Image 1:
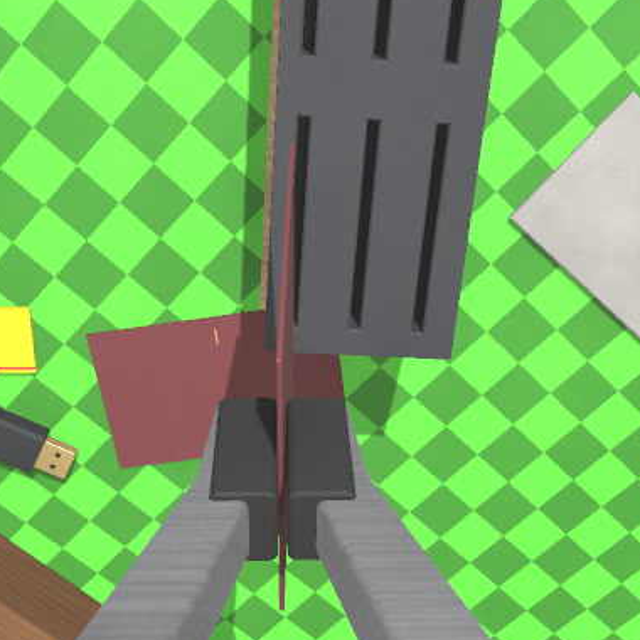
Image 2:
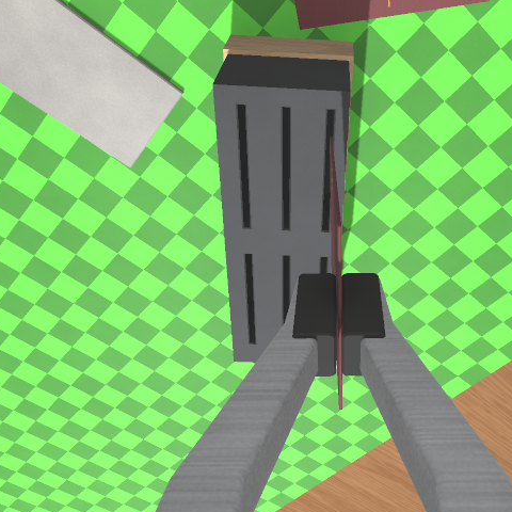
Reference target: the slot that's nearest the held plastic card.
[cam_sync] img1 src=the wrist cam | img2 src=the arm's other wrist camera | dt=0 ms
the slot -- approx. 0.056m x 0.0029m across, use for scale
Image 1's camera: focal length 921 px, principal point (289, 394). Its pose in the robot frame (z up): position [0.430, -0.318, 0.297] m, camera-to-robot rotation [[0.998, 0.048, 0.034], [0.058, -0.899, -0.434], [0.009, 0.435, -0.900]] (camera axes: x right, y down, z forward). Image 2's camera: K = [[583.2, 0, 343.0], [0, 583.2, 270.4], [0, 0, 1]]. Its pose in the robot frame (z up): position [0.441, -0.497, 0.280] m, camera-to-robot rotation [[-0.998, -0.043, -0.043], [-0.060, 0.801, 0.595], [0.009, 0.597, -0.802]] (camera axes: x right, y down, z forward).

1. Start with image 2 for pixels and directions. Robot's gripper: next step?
Swing the held plastic card's rear end 10 degrees away from the camera, pivoting on its tip. Turn it 3 degrees clockwise, as seen from its rear end. Move the held plastic card 2 mm left and 1 mm towards the camera. Then slide it straight in.
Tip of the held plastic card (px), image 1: (292, 252)
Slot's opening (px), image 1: (297, 227)
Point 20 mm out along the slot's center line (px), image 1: (298, 249)
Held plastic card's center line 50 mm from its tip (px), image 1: (286, 372)
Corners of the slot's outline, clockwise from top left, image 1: (298, 117), (310, 117), (296, 327), (286, 326)
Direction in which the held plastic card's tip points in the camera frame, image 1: [0.02, -0.59, 0.81]
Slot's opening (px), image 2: (328, 174)
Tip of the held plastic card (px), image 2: (331, 207)
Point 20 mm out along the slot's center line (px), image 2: (327, 198)
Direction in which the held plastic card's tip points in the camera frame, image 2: [-0.04, -0.45, 0.89]
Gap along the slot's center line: 25 mm
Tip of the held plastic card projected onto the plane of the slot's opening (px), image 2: (332, 176)
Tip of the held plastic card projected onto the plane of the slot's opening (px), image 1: (291, 224)
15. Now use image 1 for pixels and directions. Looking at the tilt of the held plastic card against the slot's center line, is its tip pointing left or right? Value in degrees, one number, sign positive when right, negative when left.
2
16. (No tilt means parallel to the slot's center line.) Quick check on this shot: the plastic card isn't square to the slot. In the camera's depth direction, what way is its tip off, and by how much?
Toward the camera, 10°
